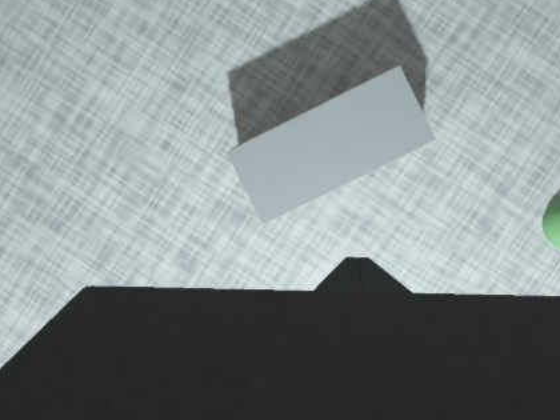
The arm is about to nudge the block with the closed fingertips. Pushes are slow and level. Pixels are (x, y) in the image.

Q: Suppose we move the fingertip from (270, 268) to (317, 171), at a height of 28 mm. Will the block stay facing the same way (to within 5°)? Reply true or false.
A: false
